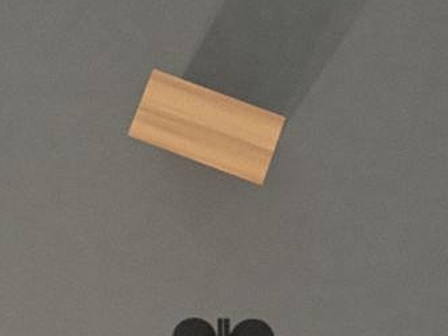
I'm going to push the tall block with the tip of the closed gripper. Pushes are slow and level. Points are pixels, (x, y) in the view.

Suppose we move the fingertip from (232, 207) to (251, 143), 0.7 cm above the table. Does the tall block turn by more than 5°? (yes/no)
yes
